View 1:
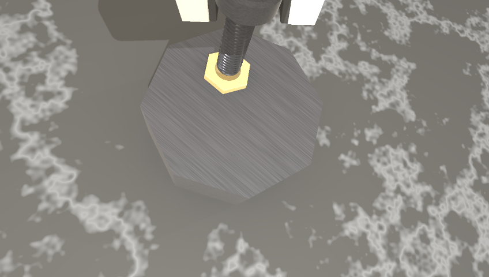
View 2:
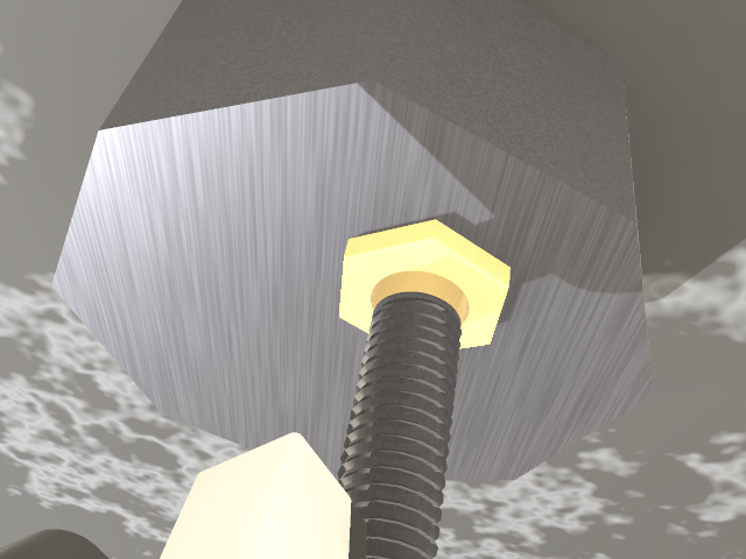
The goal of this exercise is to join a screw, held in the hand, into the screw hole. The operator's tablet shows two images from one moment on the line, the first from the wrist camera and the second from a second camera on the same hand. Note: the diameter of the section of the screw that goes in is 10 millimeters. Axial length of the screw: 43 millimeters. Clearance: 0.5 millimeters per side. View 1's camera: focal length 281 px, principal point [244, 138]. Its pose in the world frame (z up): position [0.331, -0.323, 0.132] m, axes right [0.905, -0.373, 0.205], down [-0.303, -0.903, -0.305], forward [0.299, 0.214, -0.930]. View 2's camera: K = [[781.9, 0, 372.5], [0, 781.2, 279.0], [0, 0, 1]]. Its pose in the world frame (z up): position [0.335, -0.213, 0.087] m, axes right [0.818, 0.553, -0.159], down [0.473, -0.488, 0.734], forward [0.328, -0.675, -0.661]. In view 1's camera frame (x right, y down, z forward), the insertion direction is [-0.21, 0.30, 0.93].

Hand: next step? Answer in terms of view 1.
It's lined up and straight, so push it straight in.
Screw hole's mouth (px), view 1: [228, 69]
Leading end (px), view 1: [228, 65]
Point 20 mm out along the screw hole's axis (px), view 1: [236, 38]
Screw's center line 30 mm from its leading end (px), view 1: [243, 12]
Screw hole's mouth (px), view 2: [419, 304]
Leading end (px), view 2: [417, 319]
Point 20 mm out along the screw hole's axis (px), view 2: [393, 466]
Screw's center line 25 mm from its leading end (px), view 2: [381, 539]
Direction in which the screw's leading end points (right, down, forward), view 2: [0.16, -0.73, 0.66]
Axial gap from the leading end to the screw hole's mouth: 2.3 mm
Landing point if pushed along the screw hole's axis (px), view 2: [419, 303]
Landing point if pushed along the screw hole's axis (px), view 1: [227, 68]

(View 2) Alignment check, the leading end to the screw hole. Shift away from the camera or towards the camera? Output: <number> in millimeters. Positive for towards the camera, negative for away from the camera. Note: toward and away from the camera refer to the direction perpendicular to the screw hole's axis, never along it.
-0.2
